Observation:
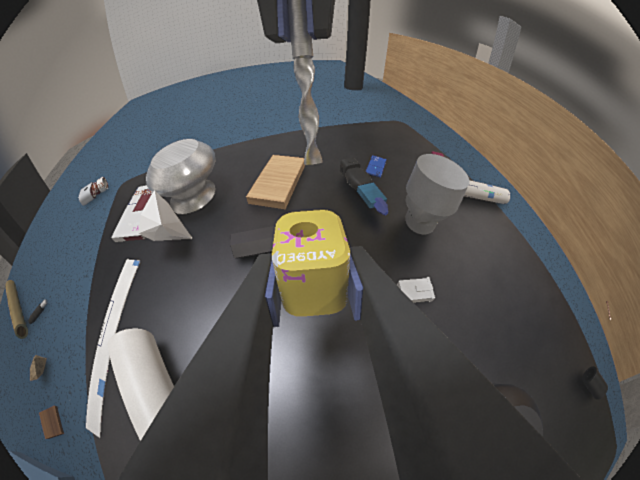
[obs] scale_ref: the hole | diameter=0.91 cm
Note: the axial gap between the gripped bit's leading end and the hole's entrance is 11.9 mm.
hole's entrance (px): [303, 229]
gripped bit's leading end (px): [313, 163]
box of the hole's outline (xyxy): [289, 221, 318, 237]
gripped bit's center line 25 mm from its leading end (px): [307, 102]
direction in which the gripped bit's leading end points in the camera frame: [0.08, 0.84, 0.54]
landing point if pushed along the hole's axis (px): [314, 189]
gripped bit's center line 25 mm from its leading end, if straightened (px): [310, 101]
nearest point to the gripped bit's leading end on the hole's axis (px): [300, 194]

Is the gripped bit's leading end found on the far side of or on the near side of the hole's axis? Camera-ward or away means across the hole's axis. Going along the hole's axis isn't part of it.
far side

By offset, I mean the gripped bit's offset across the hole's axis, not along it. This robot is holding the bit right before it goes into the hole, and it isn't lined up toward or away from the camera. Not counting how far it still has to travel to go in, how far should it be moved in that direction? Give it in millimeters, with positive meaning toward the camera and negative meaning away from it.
+30.5 mm

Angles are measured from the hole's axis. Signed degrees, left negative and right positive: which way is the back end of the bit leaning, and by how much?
-2°

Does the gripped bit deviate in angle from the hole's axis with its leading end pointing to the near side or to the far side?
near side

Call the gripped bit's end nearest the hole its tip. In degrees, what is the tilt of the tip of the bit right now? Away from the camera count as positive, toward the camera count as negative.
-3°
